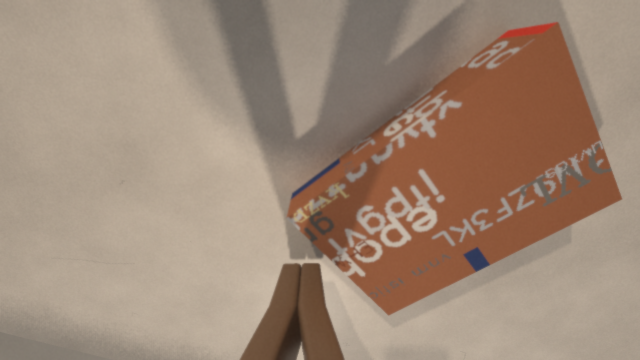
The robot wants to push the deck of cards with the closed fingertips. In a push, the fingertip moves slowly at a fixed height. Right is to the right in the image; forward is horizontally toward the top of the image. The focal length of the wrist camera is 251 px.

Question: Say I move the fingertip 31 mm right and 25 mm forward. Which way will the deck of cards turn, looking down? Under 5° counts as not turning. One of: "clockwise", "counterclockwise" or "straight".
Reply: straight

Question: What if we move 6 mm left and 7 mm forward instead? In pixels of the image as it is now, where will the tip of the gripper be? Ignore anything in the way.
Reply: (286, 272)

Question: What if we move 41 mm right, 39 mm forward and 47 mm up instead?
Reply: (516, 345)

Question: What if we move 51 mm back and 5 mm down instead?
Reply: (306, 350)
